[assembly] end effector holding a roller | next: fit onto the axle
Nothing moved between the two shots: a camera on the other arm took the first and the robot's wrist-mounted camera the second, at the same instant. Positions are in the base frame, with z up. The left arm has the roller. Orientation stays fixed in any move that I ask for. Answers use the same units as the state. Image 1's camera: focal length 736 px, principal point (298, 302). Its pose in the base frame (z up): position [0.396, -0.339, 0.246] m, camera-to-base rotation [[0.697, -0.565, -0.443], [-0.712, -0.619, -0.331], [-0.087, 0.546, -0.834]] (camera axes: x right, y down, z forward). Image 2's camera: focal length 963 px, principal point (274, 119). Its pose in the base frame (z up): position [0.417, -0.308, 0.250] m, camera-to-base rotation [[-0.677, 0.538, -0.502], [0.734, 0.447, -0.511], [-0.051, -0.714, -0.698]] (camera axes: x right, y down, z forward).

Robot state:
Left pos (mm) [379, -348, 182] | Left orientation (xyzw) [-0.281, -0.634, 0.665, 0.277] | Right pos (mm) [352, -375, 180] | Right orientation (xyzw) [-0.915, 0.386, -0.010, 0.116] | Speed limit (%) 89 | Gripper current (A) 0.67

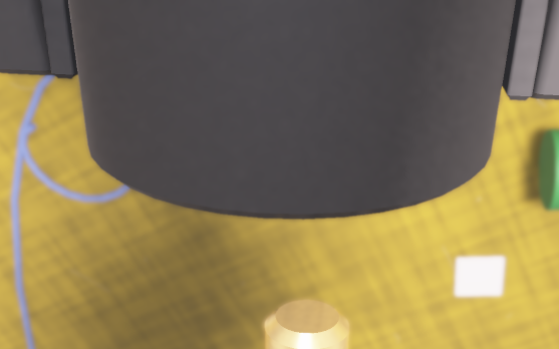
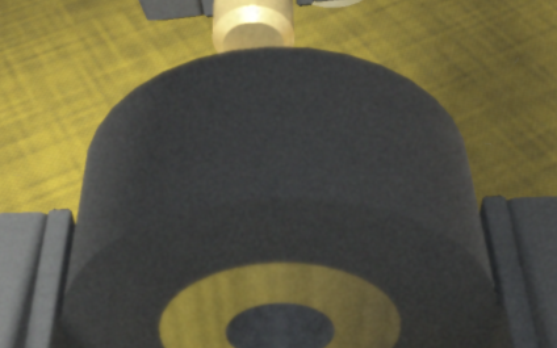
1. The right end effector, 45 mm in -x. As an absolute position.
[307, -375, 180]
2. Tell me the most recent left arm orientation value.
[-0.281, -0.634, 0.665, 0.277]
